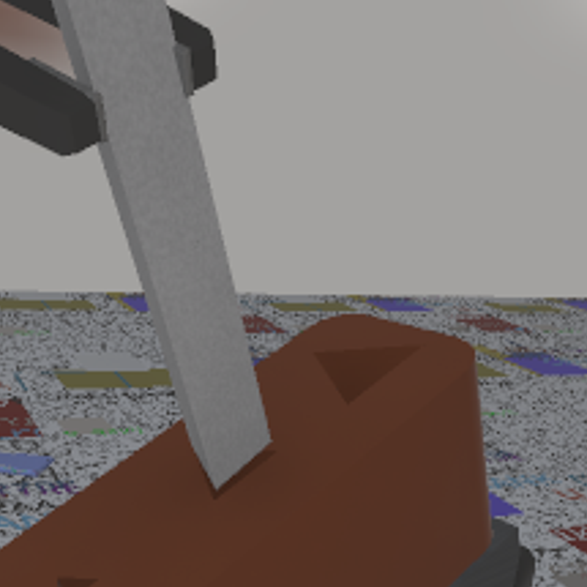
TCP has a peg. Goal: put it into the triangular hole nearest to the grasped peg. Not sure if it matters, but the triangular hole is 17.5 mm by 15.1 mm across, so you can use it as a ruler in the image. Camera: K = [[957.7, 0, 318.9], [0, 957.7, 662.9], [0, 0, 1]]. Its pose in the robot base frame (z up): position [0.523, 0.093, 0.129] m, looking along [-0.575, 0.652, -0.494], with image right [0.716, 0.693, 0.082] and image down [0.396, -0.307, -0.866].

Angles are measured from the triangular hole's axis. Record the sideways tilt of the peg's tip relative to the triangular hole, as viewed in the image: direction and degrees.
Left, 2°
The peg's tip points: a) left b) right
a
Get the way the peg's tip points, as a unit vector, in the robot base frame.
[-0.05, 0.40, -0.92]
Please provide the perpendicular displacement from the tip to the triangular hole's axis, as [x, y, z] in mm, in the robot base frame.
[0.0, 0.0, 0.0]
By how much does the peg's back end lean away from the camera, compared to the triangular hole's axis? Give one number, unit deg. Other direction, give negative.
-3
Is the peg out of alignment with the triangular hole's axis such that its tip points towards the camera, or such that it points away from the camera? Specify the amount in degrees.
Away, 3 deg
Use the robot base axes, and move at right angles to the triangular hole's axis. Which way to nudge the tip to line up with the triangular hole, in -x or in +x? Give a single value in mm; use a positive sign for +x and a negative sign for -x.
0
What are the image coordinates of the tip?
(227, 462)
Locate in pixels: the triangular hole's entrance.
(229, 467)
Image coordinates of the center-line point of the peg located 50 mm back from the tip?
(151, 197)
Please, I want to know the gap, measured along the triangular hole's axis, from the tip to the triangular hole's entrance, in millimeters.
1 mm
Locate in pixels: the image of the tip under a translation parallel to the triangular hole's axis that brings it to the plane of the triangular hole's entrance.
(229, 467)
